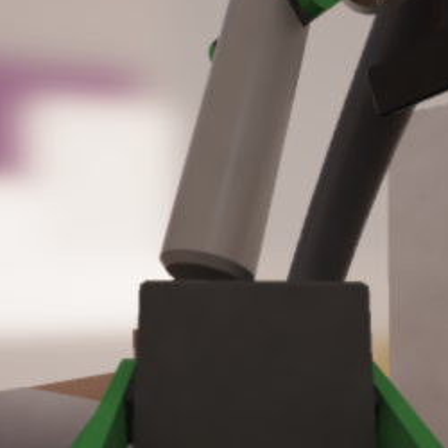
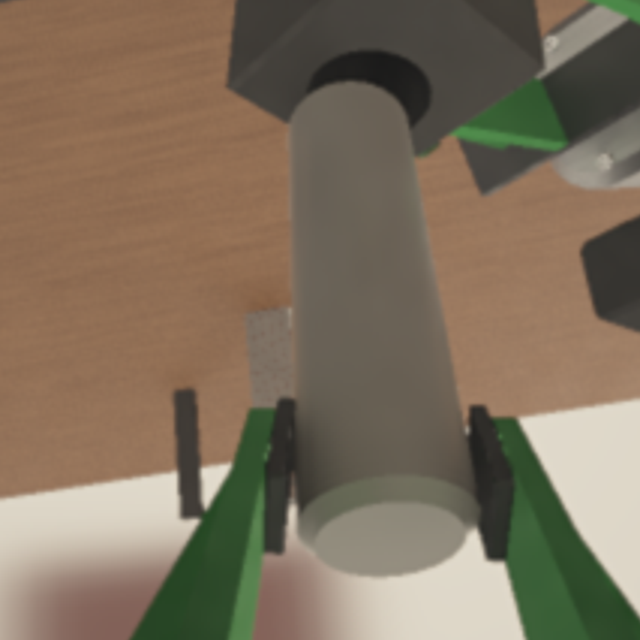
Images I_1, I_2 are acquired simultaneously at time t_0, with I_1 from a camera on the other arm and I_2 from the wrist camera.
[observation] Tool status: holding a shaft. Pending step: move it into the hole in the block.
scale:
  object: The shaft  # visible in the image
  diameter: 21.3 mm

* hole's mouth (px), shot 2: (368, 97)
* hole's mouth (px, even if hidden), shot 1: (227, 297)
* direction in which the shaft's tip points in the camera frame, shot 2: [-0.06, -0.73, 0.68]
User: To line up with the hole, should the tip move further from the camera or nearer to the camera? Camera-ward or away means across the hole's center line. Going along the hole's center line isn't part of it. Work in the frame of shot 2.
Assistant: nearer
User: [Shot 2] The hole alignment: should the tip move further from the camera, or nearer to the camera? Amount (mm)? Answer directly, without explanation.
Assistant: 3.2 mm nearer
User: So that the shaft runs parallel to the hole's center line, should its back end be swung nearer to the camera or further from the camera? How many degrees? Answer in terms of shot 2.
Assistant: 13 degrees further
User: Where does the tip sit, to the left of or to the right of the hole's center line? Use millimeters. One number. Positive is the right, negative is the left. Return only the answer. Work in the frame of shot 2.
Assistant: -3.8
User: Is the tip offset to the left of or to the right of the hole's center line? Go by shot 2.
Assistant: left
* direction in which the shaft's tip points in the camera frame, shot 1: [-0.22, 0.94, -0.26]
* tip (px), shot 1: (204, 278)
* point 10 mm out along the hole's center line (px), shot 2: (369, 141)
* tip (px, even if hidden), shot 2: (347, 128)
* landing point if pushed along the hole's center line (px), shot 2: (347, 110)
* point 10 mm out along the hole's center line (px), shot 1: (227, 252)
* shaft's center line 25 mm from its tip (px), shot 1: (229, 177)
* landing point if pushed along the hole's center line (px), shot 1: (204, 298)
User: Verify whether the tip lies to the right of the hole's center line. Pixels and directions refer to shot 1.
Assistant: no
